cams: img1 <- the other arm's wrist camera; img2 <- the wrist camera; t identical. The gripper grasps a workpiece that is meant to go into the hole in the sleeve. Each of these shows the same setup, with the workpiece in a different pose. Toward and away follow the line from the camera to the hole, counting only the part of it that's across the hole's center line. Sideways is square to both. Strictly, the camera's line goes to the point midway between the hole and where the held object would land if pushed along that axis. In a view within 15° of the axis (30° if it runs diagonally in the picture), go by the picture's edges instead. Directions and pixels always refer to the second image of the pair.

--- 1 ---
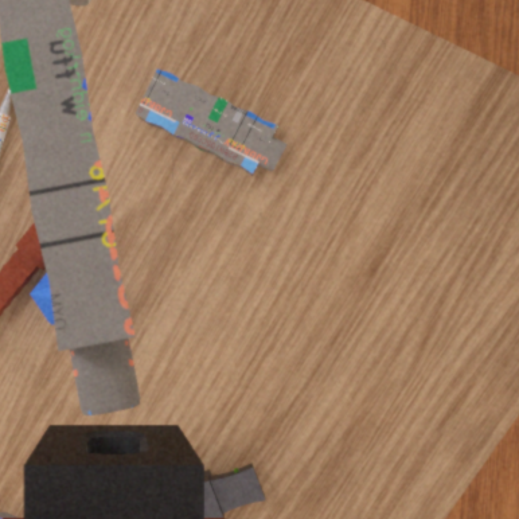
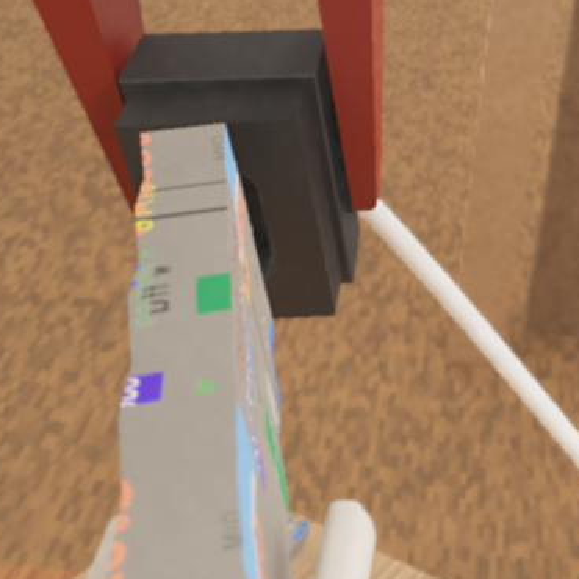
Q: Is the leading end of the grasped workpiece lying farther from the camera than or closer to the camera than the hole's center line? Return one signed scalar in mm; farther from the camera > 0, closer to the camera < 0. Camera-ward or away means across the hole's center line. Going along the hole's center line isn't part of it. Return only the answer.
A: -7.9

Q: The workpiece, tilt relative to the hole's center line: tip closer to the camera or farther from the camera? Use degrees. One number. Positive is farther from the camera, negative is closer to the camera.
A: 5

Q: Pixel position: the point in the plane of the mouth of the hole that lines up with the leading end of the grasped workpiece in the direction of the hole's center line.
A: [220, 171]

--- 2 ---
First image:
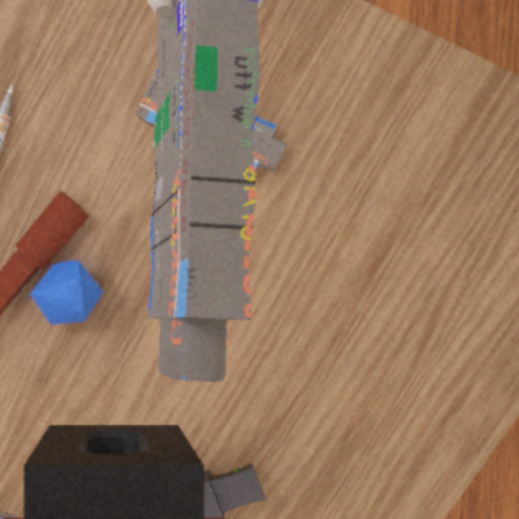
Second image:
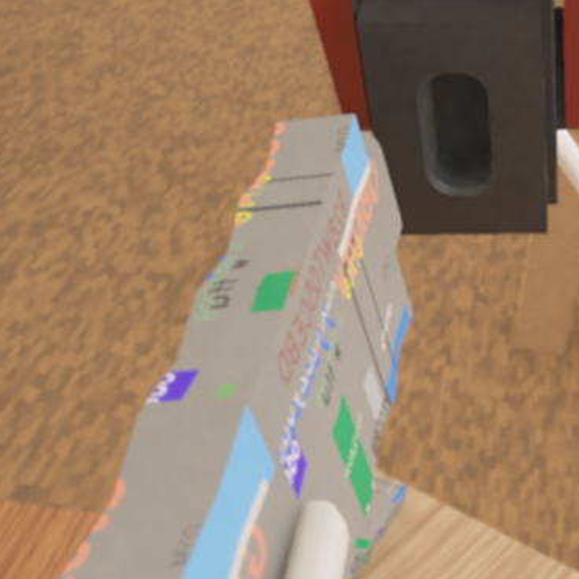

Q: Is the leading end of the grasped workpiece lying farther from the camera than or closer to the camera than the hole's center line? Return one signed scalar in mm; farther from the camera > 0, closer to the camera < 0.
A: 5.0

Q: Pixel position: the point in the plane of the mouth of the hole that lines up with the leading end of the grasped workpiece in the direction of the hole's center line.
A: [371, 148]
